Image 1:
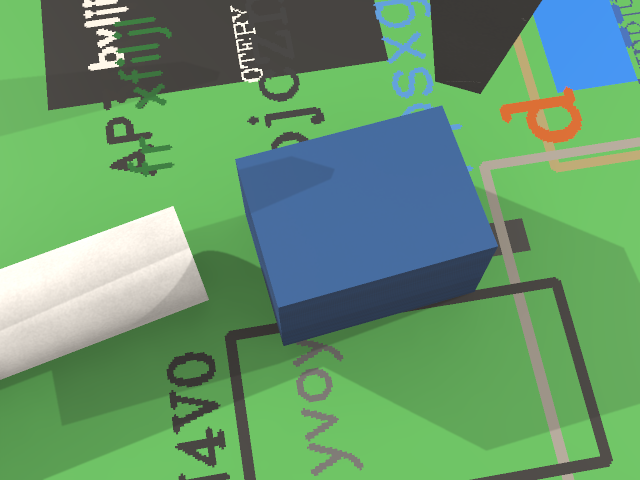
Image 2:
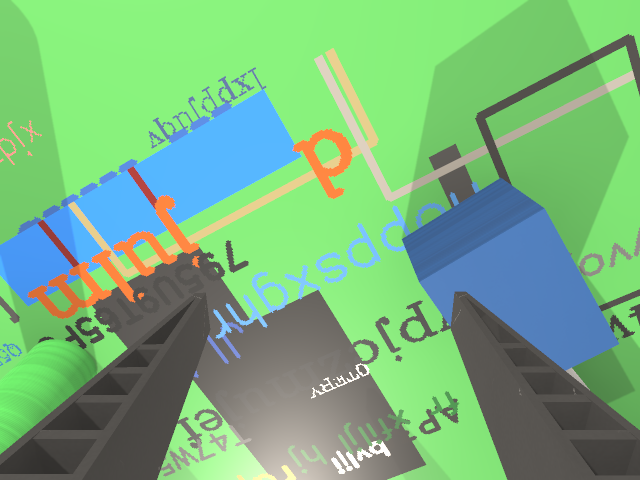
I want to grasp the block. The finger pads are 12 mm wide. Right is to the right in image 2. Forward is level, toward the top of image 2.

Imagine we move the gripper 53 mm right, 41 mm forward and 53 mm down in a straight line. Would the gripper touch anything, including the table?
Yes
